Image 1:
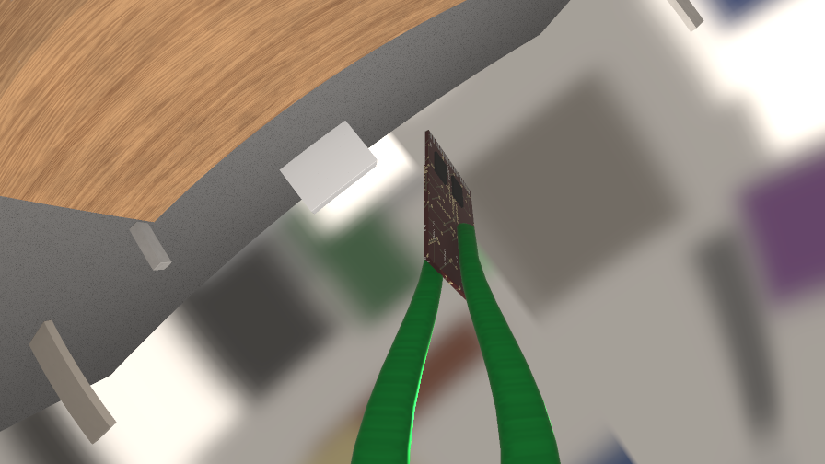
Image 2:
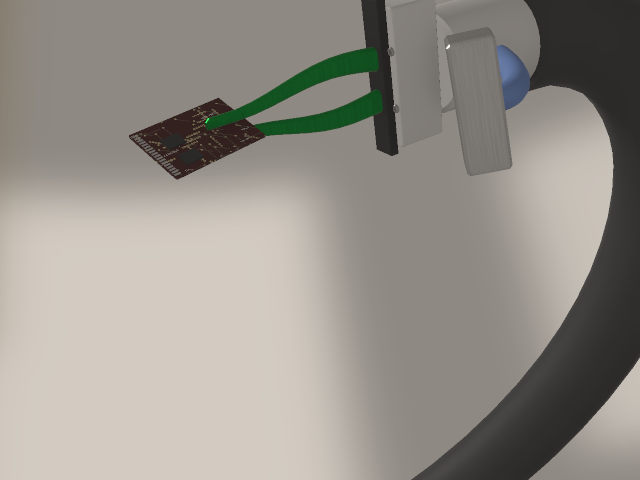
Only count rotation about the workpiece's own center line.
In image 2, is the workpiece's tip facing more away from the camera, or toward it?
Toward
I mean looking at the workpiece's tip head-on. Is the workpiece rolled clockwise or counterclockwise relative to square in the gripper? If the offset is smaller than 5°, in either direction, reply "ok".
Clockwise
